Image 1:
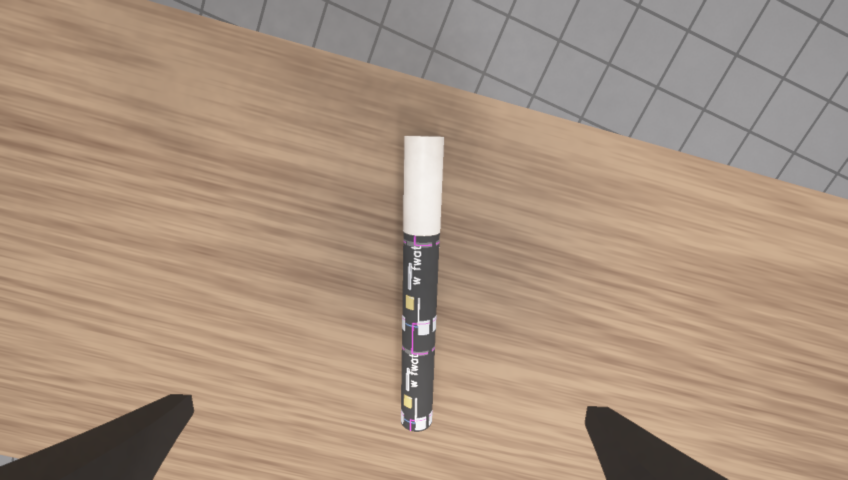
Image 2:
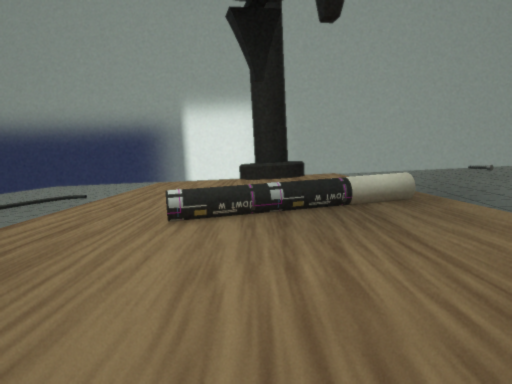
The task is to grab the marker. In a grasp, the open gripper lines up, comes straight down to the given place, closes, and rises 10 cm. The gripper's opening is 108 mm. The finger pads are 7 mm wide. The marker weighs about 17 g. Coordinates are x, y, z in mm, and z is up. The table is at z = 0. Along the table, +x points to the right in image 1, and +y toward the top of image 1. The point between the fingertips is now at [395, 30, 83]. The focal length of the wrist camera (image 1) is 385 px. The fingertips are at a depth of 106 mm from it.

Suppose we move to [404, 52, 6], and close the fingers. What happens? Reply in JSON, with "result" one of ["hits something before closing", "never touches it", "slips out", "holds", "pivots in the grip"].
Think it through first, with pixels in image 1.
Open fingertips: [304, 247] and [544, 253]
Their height above the table: 6 mm
Way in: clear.
The fingers overlap it by 10 mm from their tips.
Width at the pads: 15 mm
Once gripped, the pads press on it head-on.
Weight: about 17 g
Center of mass: [419, 293], 20 mm horizontally from the middle of where it's gripped
The pads can hold that.
Answer: {"result": "holds"}

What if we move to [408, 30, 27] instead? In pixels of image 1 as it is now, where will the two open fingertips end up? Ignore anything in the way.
[302, 311] and [563, 318]

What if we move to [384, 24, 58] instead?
[207, 368] and [524, 377]

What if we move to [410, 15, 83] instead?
[253, 448] and [632, 460]

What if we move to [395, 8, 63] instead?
[238, 418] and [555, 427]

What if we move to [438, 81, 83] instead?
[337, 223] and [794, 235]

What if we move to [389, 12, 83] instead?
[182, 455] and [557, 466]

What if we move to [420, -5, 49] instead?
[325, 421] and [606, 429]
